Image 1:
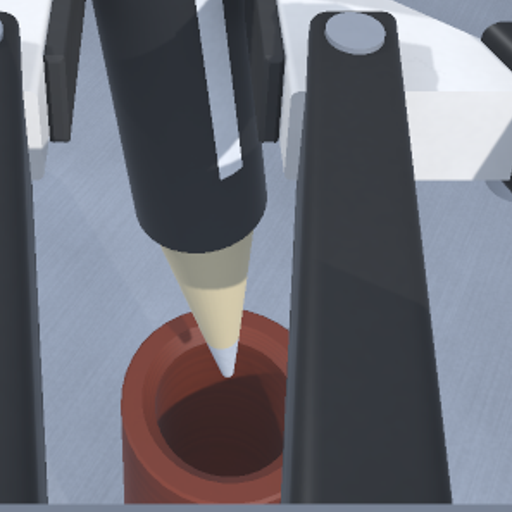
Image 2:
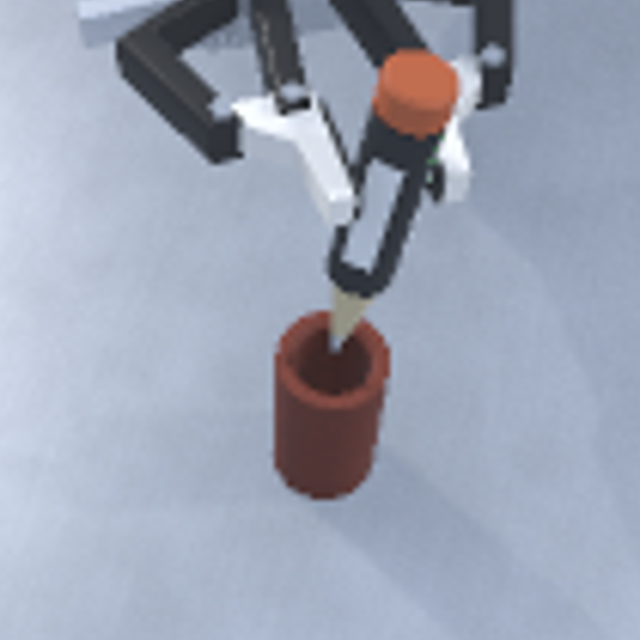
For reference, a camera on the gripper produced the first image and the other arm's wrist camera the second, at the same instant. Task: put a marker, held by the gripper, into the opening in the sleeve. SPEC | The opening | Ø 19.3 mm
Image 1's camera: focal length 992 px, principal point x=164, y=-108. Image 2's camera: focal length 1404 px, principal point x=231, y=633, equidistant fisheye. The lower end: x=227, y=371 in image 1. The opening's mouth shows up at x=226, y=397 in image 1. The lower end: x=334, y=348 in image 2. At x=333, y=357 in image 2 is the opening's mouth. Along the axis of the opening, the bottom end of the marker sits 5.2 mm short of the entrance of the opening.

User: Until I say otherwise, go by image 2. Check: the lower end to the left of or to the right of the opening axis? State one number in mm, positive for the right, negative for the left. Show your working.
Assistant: Lower end at x=334, y=348, opening at x=333, y=357
Gap along the axis ≈ 5.2 mm
Pushed straight in, it lands at x=333, y=358
Its miss has a component of 0.2 px to the right
Scale that way ≈ 4.06 px/mm
Offset = 0.2 / 4.06 = 0.0 mm
Answer: 0.0
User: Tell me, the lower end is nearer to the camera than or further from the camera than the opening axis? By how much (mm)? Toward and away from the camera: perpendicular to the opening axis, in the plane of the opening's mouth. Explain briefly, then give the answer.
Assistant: Image 2: lower end at x=334, y=348, opening at x=333, y=357
Image 1: lower end at x=227, y=371, opening at x=226, y=397
Let g be the gap along the axis, d the offset away from image 2's camera, and s the offset to the right in image 2
s ≈ 0.0 mm
In image 2 it looks 2.4 mm out along the axis: 0.5 g + 0.86 d = 2.4
In image 1 it looks 3.0 mm out along the axis: 0.53 g - 0.81 d + 0.24 s = 3.0
Solving: g = 5.3 mm, d = -0.3 mm
Answer: nearer, 0.3 mm
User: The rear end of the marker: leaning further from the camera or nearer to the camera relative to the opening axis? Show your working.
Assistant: If it were straight, the marker would be seen about 31° from end-on
It's seen about 34° from end-on
Its rear end leans 34 - 31 = 3° further from the camera, so its lower end points nearer to the camera
Answer: further
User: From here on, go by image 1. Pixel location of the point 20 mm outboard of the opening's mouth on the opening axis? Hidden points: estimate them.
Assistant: x=231, y=301
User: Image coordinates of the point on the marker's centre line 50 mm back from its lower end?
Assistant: x=183, y=90
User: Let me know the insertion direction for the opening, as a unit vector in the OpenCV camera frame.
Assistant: [0.00, 0.86, 0.51]
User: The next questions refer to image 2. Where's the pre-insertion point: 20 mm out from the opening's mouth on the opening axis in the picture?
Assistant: x=337, y=315
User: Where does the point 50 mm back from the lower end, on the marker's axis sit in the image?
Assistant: x=374, y=224
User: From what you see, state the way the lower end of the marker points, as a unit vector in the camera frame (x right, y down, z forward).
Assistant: [-0.11, 0.35, 0.93]
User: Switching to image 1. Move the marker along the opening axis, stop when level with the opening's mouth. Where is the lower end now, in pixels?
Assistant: x=226, y=395
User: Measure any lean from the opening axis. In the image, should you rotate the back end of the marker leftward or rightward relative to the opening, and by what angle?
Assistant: Rightward, 7°
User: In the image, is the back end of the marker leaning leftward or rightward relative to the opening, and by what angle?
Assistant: Leftward, 7°
